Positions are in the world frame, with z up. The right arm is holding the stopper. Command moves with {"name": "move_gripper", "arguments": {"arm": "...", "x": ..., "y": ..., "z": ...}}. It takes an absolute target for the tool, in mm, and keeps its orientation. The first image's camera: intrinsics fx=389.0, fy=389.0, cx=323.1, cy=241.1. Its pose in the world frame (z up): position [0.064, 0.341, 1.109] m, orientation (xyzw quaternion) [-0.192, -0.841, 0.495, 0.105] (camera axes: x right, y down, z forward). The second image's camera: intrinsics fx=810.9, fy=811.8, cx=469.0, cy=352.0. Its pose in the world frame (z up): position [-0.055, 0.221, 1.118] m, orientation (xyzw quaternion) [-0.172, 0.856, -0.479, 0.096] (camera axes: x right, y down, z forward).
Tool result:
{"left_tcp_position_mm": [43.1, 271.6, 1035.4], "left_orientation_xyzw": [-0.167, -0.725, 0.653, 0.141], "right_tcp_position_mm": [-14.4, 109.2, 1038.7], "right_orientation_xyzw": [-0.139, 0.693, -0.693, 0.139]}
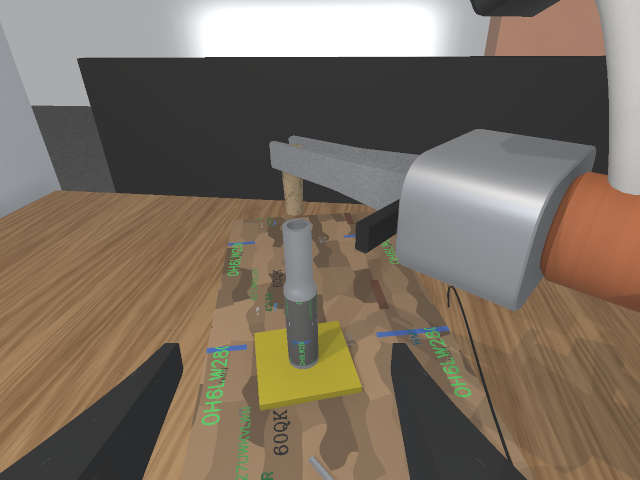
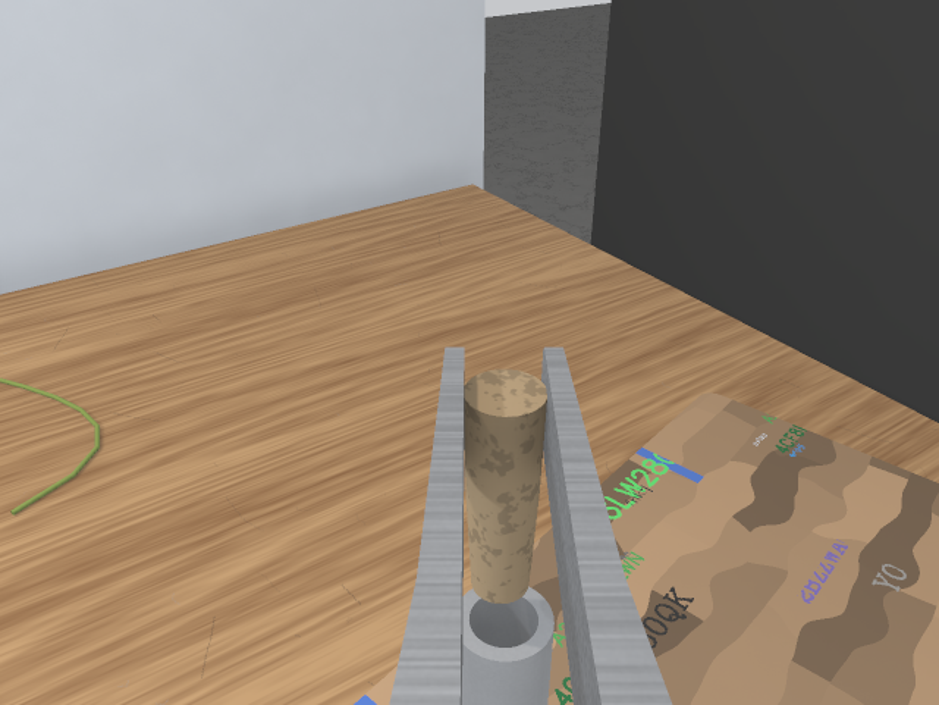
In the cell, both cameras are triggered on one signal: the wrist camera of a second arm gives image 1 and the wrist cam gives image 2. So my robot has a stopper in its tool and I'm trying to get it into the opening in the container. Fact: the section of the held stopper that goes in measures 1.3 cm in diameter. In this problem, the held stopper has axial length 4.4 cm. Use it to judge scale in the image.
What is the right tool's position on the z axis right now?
1038.7 mm
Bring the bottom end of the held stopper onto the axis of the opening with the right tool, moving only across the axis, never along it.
{"name": "move_gripper", "arguments": {"arm": "right", "x": -15.4, "y": 109.2, "z": 1038.7}}
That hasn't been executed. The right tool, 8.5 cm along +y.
{"name": "move_gripper", "arguments": {"arm": "right", "x": -14.4, "y": 194.2, "z": 1038.7}}
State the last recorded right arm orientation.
[-0.139, 0.693, -0.693, 0.139]
